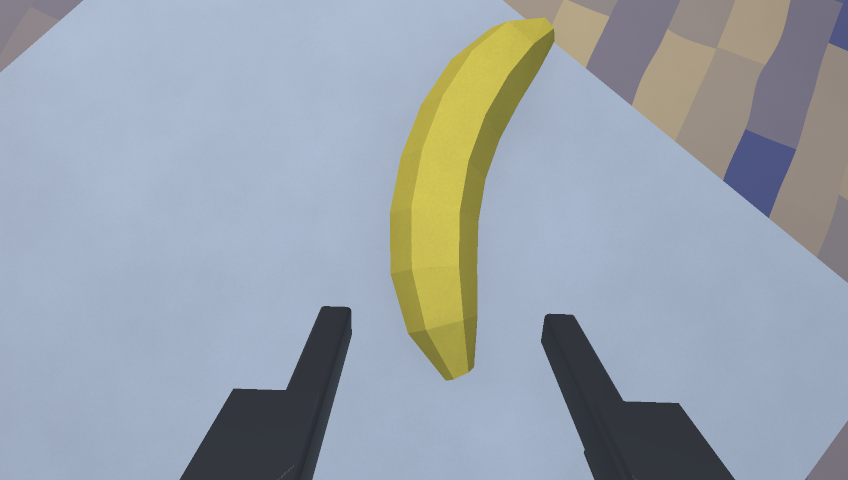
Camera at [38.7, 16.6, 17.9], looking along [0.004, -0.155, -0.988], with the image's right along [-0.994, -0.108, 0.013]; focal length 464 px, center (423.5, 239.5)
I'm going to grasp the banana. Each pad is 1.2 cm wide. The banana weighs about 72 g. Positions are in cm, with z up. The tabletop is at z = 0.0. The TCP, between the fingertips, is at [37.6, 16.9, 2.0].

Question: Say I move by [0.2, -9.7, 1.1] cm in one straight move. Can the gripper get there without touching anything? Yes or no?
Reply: Yes

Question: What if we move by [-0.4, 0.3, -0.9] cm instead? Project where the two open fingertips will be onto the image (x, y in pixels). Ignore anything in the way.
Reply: [367, 329] and [547, 335]

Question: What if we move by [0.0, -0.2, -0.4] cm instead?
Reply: [354, 316] and [539, 322]

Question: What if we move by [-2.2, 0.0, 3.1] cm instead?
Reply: [416, 331] and [652, 339]
